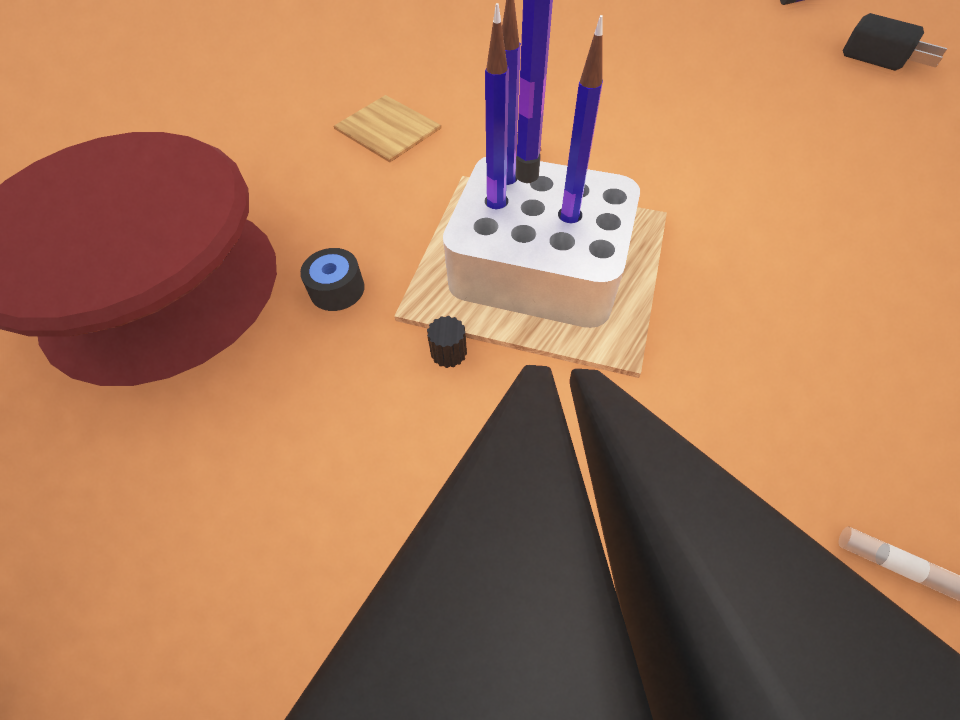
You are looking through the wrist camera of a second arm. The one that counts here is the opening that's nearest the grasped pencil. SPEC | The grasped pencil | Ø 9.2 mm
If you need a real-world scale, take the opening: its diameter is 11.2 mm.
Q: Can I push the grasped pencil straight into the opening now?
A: Yes. It's lined up and straight, so guide it straight in.
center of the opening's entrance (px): (523, 233)
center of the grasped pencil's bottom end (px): (527, 177)
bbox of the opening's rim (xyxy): [510, 224, 536, 242]
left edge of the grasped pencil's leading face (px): (518, 176)
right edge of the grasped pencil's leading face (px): (536, 177)
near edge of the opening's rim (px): (523, 242)
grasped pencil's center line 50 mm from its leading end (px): (535, 44)
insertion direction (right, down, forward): [0.02, 0.54, 0.84]
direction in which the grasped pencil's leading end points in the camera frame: [0.02, 0.54, 0.84]
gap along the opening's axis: 29.9 mm
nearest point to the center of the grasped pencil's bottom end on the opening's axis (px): (527, 177)
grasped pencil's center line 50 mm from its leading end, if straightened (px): (535, 44)
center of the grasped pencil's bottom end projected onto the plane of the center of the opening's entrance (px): (523, 233)
